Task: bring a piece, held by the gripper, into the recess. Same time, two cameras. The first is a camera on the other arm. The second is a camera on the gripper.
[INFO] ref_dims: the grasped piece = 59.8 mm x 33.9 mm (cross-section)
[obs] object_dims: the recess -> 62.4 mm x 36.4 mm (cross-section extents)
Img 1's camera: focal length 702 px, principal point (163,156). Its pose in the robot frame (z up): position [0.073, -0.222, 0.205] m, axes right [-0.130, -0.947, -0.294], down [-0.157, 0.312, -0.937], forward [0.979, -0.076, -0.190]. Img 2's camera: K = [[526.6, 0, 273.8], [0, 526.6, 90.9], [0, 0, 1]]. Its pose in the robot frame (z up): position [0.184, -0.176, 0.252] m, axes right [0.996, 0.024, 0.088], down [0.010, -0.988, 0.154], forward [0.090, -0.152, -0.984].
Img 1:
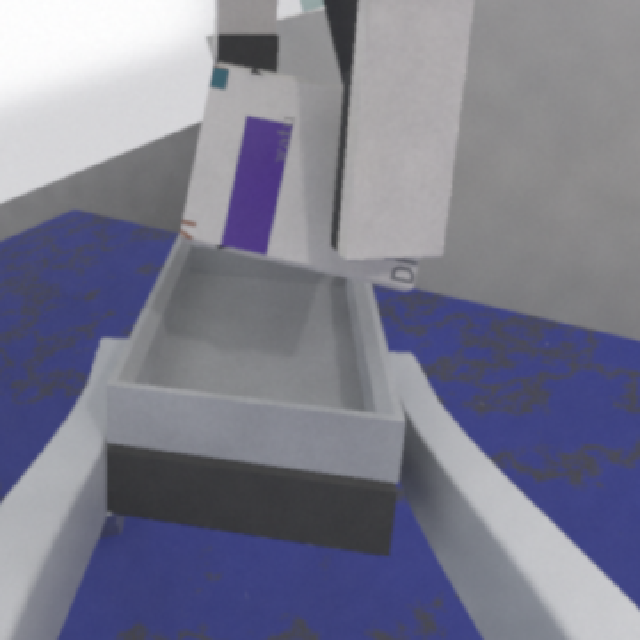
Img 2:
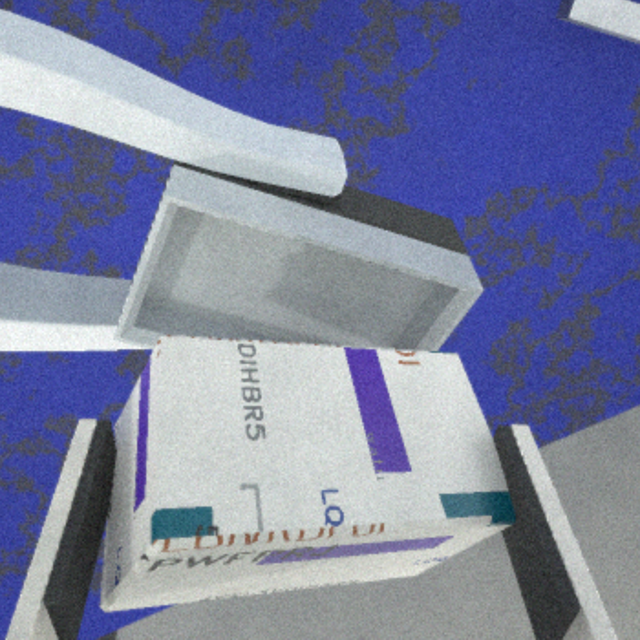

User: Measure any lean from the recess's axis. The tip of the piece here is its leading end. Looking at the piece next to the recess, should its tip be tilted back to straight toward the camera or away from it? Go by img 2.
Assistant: Its tip should be tilted back away from the camera.

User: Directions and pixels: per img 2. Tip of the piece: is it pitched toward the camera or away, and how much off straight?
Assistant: Toward, 11.9°

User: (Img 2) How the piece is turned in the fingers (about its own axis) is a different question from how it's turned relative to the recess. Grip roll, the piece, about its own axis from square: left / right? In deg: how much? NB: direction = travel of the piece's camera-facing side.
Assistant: Right, 21.7°

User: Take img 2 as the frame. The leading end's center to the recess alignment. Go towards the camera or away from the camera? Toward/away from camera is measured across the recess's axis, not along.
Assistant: Towards

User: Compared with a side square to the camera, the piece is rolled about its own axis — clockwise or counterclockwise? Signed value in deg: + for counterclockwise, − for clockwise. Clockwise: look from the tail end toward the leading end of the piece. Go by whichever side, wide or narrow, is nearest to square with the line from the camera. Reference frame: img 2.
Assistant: -27.2

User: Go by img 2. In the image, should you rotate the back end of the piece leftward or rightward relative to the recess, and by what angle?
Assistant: Leftward, 8.2°
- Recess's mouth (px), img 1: (262,301)
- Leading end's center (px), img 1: (291,238)
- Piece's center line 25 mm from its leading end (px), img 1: (318,107)
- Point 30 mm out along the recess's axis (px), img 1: (271,148)
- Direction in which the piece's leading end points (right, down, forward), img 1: [-0.19, 0.98, 0.05]
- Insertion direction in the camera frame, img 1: [-0.02, 0.97, 0.24]
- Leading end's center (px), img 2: (287,385)
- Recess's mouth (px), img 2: (292,316)
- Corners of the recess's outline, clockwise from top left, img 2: (176,212), (462,296), (385,399), (130,334)
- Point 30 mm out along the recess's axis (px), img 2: (296,466)
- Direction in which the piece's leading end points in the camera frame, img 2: [-0.14, -0.61, 0.78]
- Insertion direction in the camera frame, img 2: [0.01, -0.45, 0.89]
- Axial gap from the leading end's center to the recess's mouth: 12.8 mm
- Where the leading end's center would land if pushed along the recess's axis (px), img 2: (286,330)
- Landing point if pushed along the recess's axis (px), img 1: (286,302)

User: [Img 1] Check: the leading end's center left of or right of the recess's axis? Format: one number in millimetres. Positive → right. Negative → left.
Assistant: 4.6

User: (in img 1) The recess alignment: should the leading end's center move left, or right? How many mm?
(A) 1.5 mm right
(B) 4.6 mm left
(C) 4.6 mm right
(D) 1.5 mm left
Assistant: B
